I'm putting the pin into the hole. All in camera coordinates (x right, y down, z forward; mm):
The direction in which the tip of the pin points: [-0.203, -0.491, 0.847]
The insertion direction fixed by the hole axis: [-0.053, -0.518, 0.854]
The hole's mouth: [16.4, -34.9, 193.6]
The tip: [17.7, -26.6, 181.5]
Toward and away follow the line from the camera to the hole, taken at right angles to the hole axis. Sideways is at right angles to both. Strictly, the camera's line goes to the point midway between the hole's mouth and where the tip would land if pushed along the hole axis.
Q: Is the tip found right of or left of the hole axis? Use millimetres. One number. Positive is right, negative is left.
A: 0.1
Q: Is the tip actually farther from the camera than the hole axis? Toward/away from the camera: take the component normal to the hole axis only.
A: yes
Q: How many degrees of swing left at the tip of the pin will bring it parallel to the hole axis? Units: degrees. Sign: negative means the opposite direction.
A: -9
